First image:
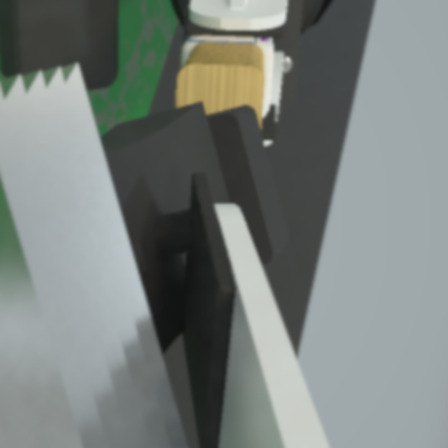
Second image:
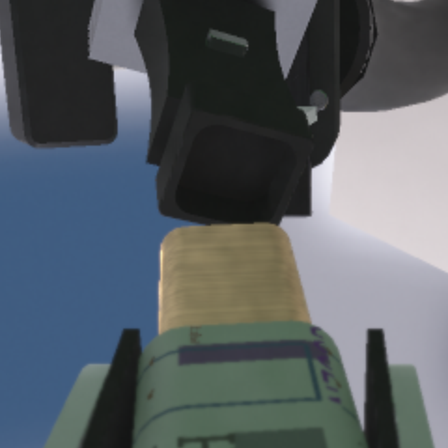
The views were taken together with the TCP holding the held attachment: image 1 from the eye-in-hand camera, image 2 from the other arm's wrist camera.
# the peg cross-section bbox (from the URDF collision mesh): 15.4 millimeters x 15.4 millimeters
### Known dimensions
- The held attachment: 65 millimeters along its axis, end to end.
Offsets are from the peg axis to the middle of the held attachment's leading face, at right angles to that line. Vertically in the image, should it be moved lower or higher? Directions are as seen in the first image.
Higher
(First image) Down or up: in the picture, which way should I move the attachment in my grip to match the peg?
up
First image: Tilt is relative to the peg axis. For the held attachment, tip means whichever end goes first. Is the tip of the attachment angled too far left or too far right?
Too far right
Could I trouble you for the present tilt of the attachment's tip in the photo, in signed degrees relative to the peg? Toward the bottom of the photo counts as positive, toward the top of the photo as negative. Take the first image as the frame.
+3°
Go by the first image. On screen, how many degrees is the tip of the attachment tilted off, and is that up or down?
3°, down
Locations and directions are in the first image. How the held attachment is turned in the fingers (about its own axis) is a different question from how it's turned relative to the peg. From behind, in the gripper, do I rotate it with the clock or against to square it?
with
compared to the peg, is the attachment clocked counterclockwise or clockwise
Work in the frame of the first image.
counterclockwise
